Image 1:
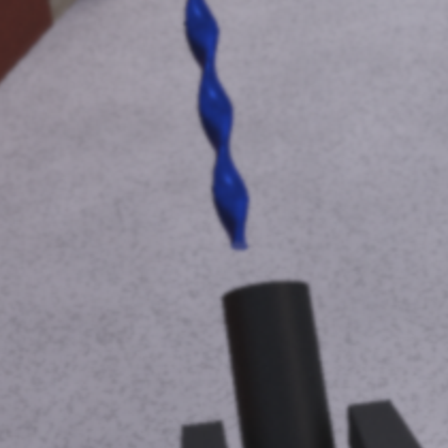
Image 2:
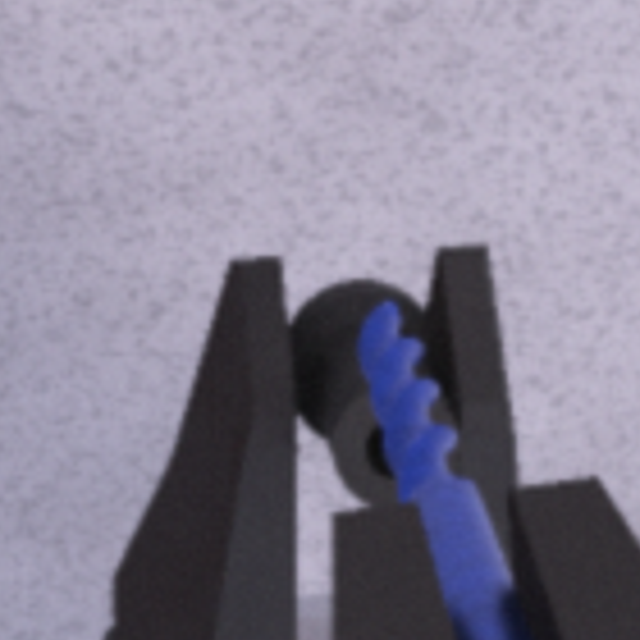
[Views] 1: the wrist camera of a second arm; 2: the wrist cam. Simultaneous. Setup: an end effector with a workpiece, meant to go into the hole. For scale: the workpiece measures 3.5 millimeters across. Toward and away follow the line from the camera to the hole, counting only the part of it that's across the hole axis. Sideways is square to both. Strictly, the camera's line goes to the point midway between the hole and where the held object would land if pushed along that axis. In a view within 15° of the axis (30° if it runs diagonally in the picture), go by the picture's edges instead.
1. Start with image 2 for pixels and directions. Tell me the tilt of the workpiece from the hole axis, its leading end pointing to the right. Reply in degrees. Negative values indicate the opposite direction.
1
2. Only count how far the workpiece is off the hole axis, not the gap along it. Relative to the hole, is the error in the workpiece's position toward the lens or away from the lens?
Toward the lens
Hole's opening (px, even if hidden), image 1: (265, 292)
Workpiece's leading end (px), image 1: (239, 246)
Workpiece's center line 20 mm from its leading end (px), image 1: (205, 50)
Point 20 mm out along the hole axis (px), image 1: (232, 75)
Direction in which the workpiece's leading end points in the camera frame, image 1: [0.14, 0.92, -0.37]
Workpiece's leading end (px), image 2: (383, 331)
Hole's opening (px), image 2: (396, 448)
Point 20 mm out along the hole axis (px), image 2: (438, 555)
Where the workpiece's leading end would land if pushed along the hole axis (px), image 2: (372, 305)
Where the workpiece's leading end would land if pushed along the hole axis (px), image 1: (249, 315)
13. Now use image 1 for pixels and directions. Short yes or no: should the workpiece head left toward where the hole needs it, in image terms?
No
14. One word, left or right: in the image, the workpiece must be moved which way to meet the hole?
right
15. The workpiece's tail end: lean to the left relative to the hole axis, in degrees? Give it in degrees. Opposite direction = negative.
1
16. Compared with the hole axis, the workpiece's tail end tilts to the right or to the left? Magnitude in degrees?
Left, 1 degree
